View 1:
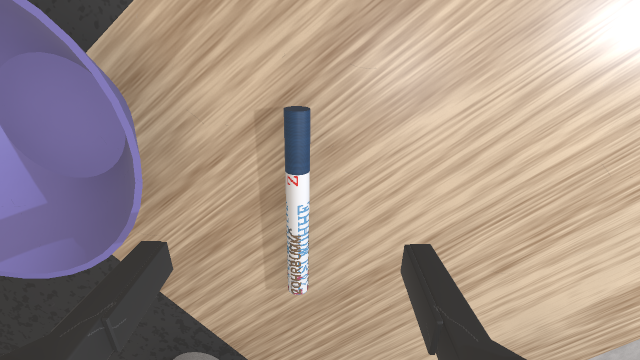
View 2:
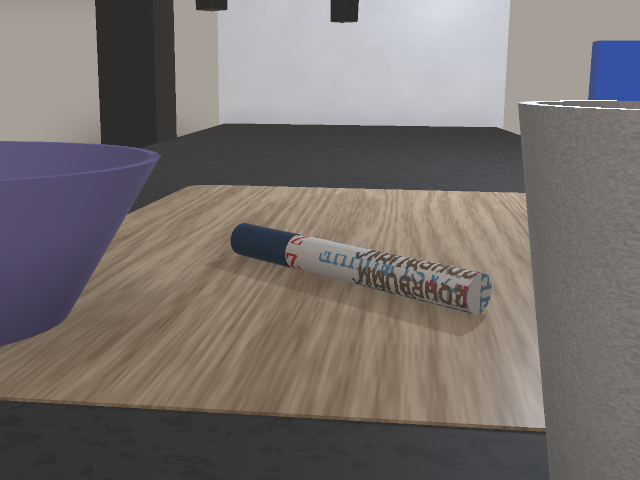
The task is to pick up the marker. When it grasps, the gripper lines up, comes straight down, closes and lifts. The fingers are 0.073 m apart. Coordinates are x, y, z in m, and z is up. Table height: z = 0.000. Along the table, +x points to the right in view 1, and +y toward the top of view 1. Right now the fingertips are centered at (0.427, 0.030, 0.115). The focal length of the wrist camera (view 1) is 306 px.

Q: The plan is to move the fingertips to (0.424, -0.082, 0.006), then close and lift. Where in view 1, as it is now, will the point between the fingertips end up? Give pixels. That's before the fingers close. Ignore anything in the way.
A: (302, 281)

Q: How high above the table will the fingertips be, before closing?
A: 0.006 m

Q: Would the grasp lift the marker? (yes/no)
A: yes
